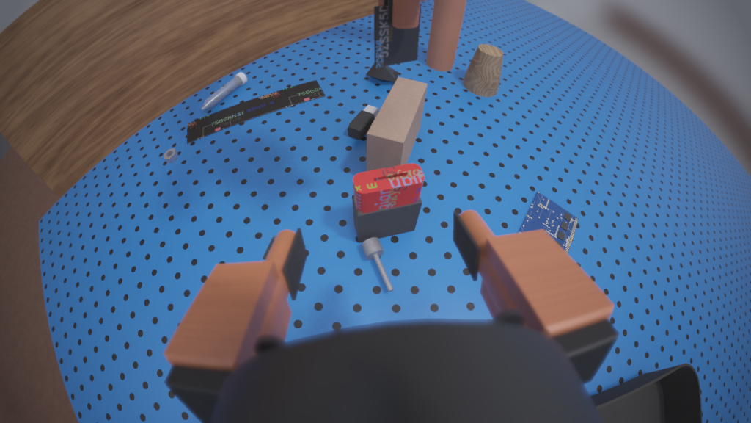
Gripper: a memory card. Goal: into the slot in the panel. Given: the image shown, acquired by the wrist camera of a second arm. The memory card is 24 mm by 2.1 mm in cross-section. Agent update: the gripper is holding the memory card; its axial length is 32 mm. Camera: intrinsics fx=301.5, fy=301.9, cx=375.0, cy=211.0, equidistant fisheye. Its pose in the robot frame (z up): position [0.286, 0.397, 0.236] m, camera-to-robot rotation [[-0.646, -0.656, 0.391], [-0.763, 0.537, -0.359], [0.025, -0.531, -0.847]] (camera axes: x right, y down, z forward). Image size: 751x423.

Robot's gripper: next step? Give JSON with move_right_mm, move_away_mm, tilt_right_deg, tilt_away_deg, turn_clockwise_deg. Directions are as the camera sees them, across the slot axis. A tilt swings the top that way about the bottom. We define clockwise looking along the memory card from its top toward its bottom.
{"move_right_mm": 3.0, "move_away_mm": -7.0, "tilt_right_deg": 2, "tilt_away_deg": -5, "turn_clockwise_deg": 12}
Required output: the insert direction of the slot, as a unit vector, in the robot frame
[0.00, 0.00, -1.00]
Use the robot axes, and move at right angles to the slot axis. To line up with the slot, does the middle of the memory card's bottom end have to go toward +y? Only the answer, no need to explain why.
yes
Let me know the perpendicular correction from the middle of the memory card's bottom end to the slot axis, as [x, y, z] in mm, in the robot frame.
[-7.1, 3.0, 0.0]
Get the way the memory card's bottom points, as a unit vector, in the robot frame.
[-0.09, 0.04, -1.00]
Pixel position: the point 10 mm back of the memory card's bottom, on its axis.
[397, 45]
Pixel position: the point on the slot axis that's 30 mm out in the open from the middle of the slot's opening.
[394, 146]
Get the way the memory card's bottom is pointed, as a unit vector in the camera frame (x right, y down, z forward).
[0.00, 0.61, 0.79]
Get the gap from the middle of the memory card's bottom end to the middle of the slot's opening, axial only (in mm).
85
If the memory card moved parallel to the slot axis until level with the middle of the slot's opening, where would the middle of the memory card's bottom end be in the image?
[387, 168]
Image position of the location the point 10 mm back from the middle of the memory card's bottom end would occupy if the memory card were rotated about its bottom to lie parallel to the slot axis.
[397, 46]
